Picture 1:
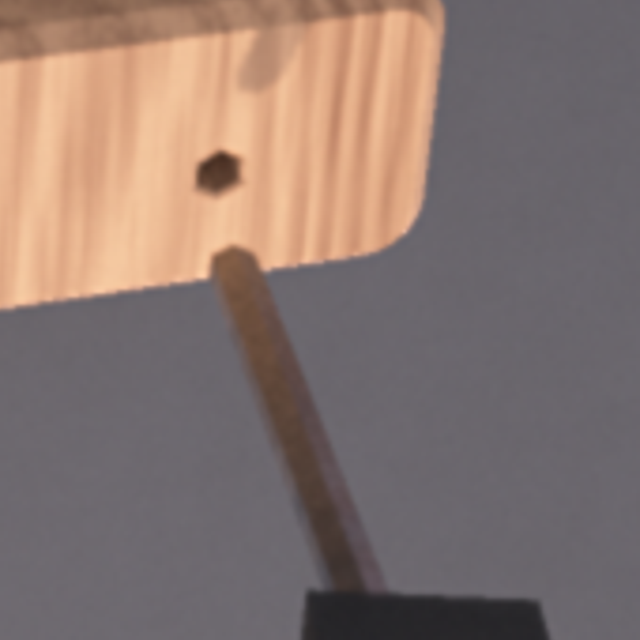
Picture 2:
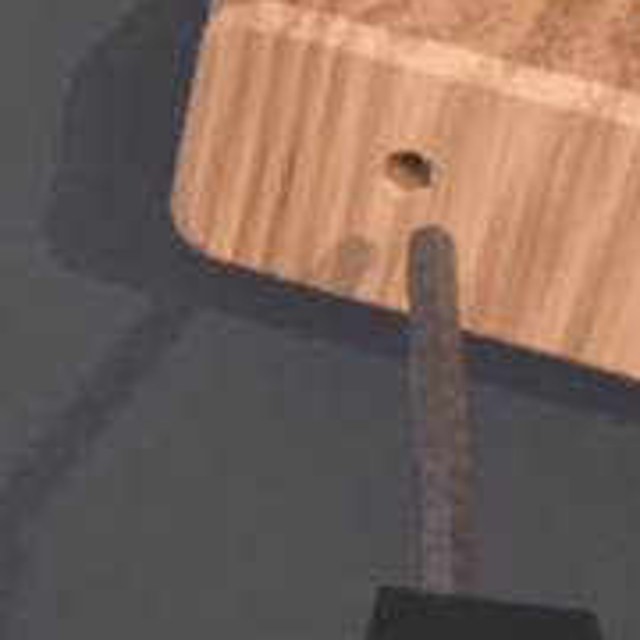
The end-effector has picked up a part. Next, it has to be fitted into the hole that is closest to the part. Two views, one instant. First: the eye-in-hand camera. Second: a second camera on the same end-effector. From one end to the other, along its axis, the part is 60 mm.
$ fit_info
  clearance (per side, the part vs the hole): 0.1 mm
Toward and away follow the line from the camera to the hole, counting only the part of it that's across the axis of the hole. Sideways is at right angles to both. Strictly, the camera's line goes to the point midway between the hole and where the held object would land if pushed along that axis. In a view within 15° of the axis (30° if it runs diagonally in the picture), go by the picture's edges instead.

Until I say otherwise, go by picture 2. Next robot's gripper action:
Tilt the part's back end 7.9° left and 3.3° to the near side, pivoting on its tip. Shift the part 2.3 mm left and 0.6 mm to the far side. Then slide it straight in.
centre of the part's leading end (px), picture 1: [231, 263]
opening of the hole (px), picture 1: [220, 174]
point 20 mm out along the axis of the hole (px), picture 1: [342, 380]
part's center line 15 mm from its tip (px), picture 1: [291, 421]
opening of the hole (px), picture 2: [407, 173]
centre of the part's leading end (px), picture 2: [430, 241]
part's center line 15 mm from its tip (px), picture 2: [438, 403]
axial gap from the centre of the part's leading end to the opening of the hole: 7.8 mm
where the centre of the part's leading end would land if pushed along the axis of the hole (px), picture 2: [441, 174]
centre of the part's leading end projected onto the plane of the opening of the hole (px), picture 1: [187, 187]
